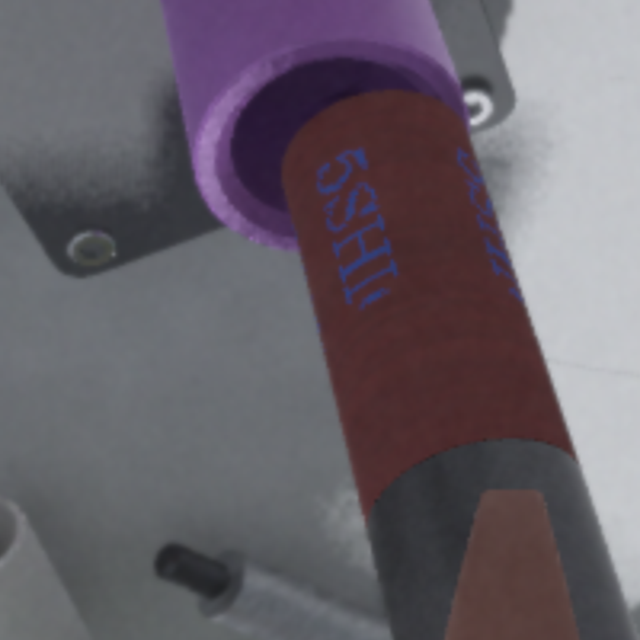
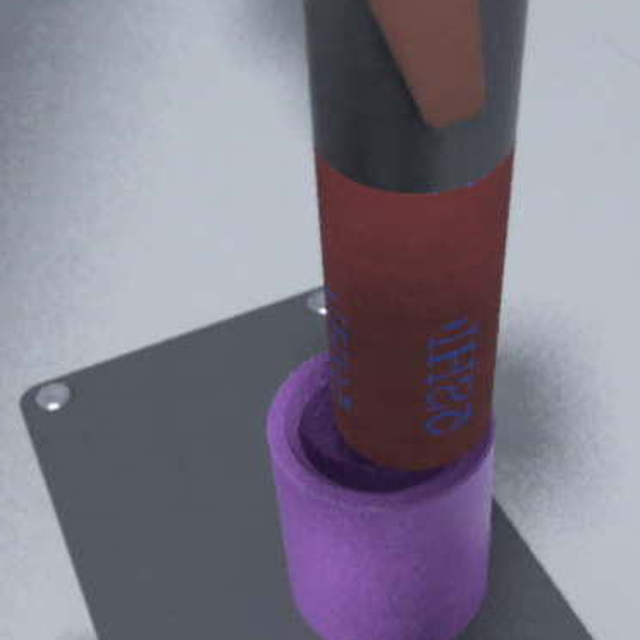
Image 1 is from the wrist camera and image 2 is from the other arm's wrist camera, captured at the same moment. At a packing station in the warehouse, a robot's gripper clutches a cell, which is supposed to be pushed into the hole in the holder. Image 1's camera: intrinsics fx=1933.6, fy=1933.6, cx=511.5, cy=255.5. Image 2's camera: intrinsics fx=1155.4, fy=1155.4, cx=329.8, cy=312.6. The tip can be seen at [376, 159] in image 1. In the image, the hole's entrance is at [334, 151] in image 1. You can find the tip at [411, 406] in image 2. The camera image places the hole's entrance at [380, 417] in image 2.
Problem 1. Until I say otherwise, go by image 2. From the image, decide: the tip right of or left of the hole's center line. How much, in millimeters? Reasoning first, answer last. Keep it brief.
Tip at [411, 406], hole at [380, 417]
Gap along the axis ≈ 1.5 mm
Pushed straight in, it lands at [411, 415]
Its miss has a component of 31.6 px right
Scale that way ≈ 8.55 px/mm
Offset = 31.6 / 8.55 = 3.7 mm
Answer: right, 3.7 mm
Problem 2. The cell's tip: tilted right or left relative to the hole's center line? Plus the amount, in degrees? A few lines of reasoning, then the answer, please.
Tip at [411, 406]
30 mm back along its center line: [413, 218]
If it were straight, that would be at [407, 202]
The difference has a component of 5.0 px right
At about 10.26 px/mm, that's 5.0 / 10.26 = 0.5 mm
Its back end leans asin(0.5 / 30) = 1° that way, so its tip points left
Answer: left, 1°
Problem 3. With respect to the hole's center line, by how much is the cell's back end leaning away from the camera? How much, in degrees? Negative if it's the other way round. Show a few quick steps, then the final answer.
Tip at [411, 406]
30 mm back along its center line: [413, 218]
If it were straight, that would be at [407, 202]
The difference has a component of 14.9 px toward the camera
At about 6.4 px/mm, that's 14.9 / 6.4 = 2.3 mm
Its back end leans asin(2.3 / 30) = 4° that way, so its tip points away from the camera
Answer: -4
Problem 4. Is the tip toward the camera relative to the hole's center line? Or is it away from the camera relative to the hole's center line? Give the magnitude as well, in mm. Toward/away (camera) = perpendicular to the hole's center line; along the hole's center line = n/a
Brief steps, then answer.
Image 2: tip at [411, 406], hole at [380, 417]
Image 1: tip at [376, 159], hole at [334, 151]
Let g be the gap along the axis, d the offset away from image 2's camera, and s the offset to the right in image 2
s ≈ 3.7 mm
In image 2 it looks 1.1 mm out along the axis: 0.66 g + 0.75 d - 0.02 s = 1.1
In image 1 it looks 1.8 mm out along the axis: 0.65 g - 0.72 d + 0.24 s = 1.8
Solving: g = 1.6 mm, d = 0.2 mm
Answer: away, 0.2 mm
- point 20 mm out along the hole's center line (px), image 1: [375, 293]
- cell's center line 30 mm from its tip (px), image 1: [445, 401]
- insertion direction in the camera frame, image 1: [-0.24, -0.67, 0.70]
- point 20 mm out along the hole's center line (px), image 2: [374, 291]
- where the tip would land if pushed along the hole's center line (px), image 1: [373, 149]
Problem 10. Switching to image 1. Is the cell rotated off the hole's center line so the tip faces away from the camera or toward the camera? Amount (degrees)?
toward, 5°
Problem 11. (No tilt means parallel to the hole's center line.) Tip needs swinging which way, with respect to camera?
Away from the camera.
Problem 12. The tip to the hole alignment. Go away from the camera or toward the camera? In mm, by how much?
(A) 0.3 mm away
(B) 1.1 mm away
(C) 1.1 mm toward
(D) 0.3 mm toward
C
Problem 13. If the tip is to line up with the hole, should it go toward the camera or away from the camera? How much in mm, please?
toward, 1.1 mm
